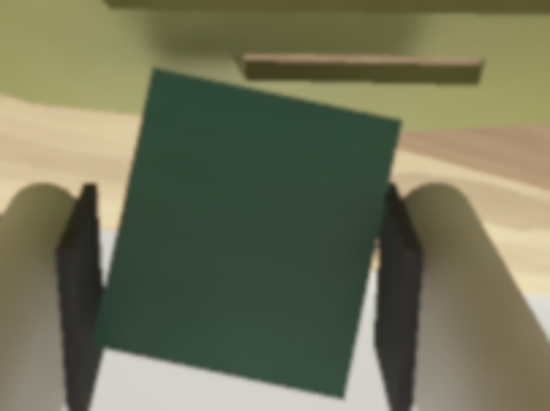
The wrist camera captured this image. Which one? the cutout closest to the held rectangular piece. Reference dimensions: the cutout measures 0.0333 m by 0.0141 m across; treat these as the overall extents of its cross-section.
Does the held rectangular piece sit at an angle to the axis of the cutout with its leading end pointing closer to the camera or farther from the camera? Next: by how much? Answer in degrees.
0°
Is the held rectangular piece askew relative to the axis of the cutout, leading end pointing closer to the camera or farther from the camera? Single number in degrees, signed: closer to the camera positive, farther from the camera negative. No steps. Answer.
0
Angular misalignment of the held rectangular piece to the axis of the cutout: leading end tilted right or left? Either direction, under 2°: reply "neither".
Right
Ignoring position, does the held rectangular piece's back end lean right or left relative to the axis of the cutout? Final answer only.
Left
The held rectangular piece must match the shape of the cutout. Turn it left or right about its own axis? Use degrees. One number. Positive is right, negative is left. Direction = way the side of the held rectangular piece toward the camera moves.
-8
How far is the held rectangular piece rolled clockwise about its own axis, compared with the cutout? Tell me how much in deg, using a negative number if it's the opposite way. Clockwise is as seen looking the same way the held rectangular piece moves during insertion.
8
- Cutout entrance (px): (358, 70)
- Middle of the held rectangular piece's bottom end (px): (275, 104)
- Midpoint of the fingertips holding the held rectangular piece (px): (239, 265)
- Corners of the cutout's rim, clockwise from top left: (229, 53), (486, 58), (478, 85), (244, 80)
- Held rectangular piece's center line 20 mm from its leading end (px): (245, 249)
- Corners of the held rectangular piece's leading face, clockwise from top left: (152, 66), (403, 119), (388, 139), (160, 91)
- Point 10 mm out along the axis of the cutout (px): (354, 142)
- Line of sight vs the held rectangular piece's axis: 78°
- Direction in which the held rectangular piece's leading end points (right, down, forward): [0.21, -0.98, 0.05]
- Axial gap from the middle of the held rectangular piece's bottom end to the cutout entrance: 5.7 mm
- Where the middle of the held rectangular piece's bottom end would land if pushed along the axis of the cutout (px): (278, 63)
